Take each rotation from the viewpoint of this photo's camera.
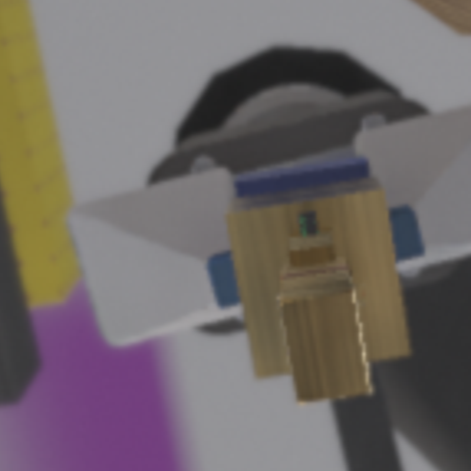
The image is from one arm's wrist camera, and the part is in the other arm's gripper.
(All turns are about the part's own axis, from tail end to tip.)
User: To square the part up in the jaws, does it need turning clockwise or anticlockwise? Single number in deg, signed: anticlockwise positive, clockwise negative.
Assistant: +6
